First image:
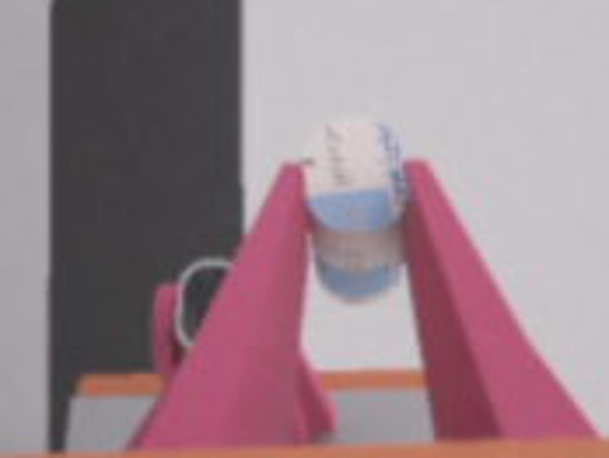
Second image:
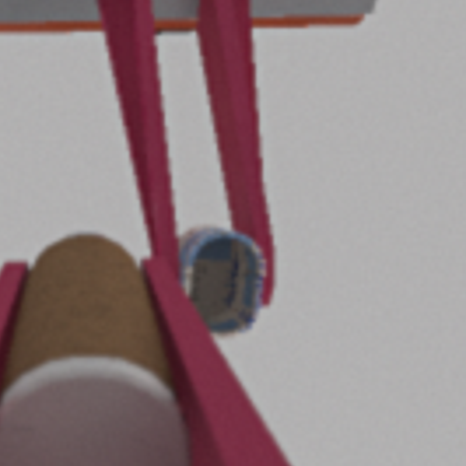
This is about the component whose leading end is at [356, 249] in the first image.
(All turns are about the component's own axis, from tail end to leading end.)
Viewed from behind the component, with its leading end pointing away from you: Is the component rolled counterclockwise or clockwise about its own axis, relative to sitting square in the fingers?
counterclockwise
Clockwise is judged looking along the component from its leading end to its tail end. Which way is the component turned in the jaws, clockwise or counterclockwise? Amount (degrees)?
clockwise, 6 deg
